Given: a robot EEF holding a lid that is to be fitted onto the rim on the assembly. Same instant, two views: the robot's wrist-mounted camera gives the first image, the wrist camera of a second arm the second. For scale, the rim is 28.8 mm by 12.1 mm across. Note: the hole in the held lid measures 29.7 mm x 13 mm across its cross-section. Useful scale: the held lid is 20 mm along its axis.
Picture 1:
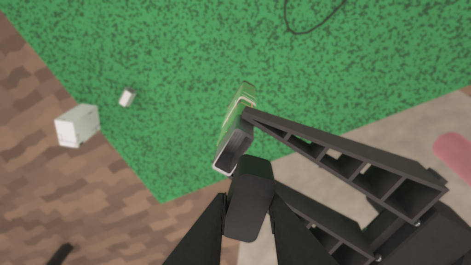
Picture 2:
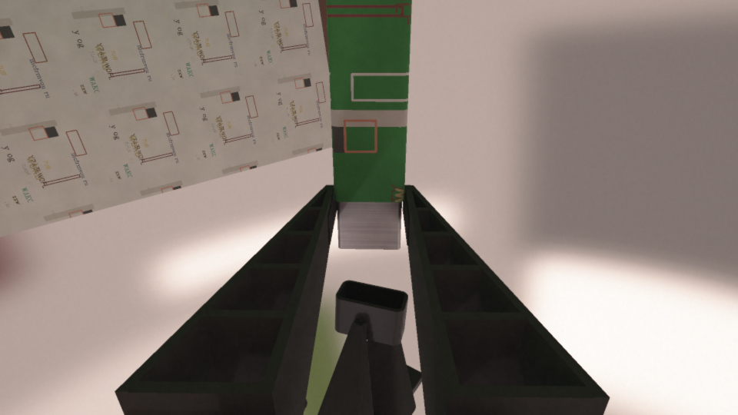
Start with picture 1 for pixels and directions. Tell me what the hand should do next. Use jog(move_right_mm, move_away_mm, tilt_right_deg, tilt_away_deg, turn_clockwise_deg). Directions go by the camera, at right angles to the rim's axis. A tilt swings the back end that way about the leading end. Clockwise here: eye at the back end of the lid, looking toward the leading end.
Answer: jog(-9.3, -6.1, -2, 3, 14)

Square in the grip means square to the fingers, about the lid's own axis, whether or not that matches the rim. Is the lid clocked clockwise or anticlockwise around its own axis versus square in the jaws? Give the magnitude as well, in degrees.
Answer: Clockwise, 18.2°

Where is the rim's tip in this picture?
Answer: (232, 153)

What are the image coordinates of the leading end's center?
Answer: (247, 185)

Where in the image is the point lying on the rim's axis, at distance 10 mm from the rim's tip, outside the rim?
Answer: (231, 161)

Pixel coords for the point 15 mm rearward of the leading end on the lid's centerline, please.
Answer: (247, 203)

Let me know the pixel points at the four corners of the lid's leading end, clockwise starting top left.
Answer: (240, 151), (273, 161), (253, 217), (222, 209)

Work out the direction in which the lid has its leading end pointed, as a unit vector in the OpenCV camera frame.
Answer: [0.02, -0.33, 0.94]

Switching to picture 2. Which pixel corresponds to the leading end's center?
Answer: (372, 294)

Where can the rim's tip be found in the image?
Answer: (369, 242)

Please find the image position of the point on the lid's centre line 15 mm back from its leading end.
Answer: (370, 320)

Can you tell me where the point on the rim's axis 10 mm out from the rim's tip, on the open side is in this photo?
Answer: (369, 260)

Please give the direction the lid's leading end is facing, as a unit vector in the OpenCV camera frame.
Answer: [0.06, -0.91, -0.42]

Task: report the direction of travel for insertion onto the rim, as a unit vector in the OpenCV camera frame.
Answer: [0.00, -0.90, -0.43]

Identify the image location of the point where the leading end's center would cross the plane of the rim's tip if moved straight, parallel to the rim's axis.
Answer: (372, 255)

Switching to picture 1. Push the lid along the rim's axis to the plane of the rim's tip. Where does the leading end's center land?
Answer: (248, 164)

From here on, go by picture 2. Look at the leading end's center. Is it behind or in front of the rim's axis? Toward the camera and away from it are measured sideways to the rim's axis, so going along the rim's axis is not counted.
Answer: In front

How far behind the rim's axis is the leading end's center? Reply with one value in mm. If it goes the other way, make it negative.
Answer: -11.1
